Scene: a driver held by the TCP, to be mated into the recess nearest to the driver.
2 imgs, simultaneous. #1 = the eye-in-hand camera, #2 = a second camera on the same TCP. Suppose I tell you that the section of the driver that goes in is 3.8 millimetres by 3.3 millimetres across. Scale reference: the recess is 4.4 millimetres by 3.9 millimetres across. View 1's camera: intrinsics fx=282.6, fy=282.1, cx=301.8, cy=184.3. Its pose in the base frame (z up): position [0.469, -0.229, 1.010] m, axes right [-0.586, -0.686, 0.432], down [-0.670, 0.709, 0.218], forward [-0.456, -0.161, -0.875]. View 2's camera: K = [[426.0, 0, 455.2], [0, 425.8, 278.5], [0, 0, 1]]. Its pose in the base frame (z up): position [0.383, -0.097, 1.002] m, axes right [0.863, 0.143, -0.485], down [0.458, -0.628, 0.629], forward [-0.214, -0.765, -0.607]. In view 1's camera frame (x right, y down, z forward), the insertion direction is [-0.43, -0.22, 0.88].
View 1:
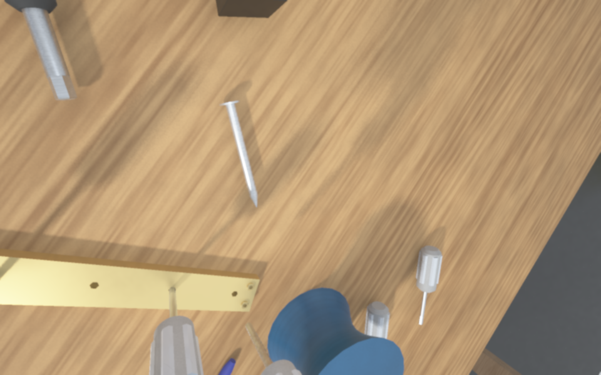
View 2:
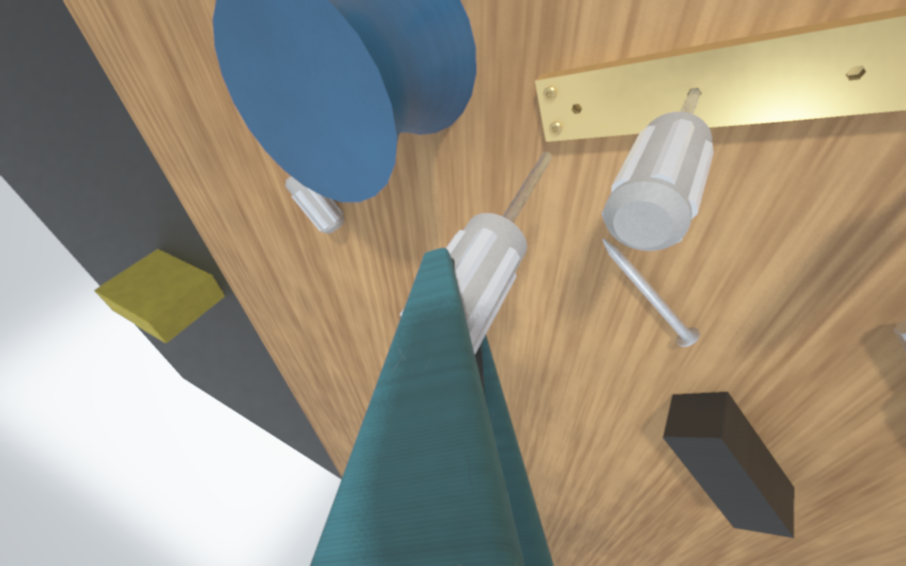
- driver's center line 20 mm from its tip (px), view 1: (259, 346)
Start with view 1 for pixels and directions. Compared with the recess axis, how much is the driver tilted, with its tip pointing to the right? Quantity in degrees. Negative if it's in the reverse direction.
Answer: -3
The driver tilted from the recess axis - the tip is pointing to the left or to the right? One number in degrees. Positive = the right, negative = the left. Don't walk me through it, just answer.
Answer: -3
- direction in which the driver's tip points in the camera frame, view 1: [-0.46, -0.12, 0.88]
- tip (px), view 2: (547, 155)
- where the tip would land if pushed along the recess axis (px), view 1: (234, 290)
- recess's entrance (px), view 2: (576, 108)
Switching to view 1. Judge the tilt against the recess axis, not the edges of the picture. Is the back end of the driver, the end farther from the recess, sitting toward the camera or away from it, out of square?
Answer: Toward the camera
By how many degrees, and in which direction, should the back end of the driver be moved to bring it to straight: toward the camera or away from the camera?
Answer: 5°, away from the camera
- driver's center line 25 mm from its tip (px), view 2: (519, 200)
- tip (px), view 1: (248, 325)
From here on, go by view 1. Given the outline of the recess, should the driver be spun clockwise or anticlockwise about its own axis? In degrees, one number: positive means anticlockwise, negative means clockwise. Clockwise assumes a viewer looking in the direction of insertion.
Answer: 0
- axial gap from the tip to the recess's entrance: 35.7 mm
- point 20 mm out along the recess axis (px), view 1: (241, 311)
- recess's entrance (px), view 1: (234, 293)
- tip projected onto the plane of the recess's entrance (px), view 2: (579, 114)
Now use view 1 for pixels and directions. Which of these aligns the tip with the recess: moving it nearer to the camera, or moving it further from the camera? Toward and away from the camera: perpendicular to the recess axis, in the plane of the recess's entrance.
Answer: further
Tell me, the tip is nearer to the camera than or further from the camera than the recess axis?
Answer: nearer
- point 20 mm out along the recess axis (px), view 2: (559, 130)
